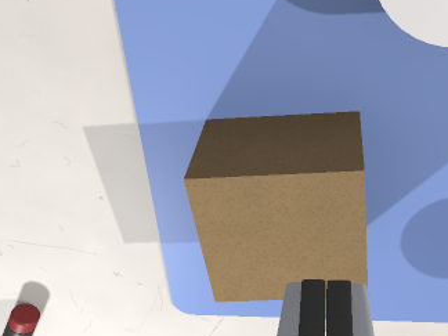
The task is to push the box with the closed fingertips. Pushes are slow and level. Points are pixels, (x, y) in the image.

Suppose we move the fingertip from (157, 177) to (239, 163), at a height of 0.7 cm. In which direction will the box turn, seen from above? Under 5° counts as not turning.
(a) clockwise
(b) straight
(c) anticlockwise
a
